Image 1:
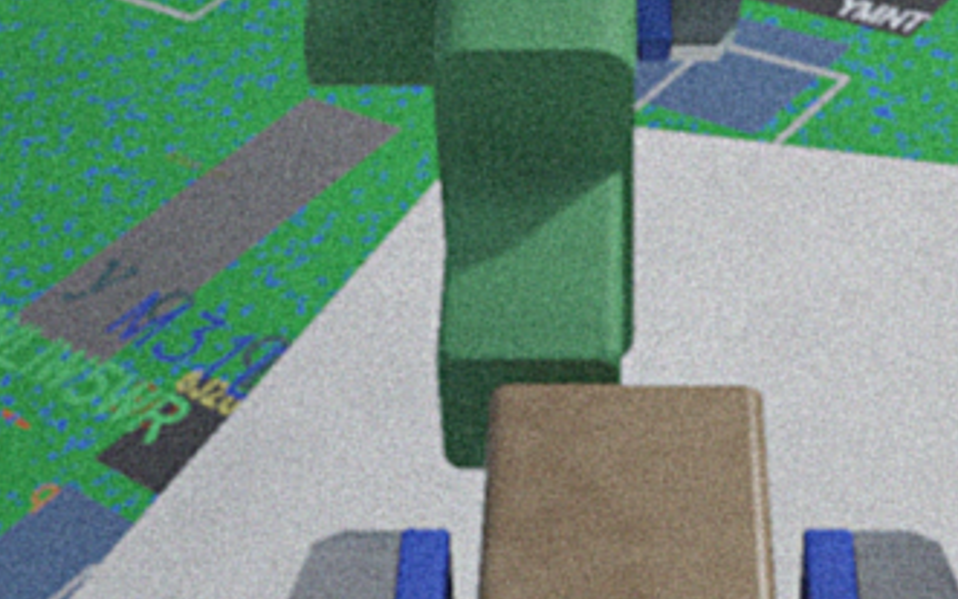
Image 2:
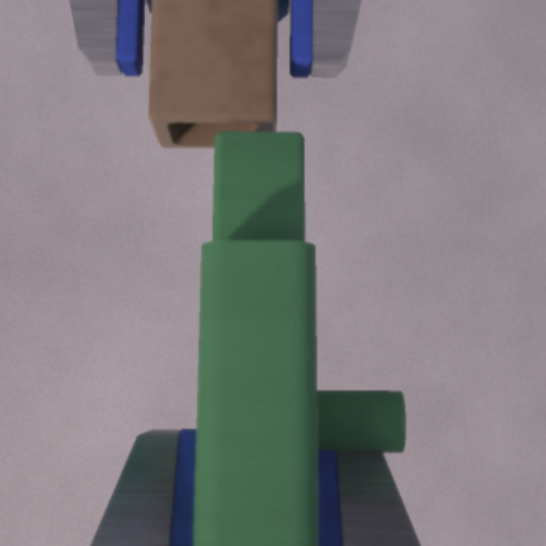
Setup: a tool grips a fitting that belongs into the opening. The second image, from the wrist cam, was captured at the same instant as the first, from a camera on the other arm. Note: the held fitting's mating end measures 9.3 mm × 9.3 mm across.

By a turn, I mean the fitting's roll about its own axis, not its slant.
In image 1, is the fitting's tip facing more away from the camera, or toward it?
toward
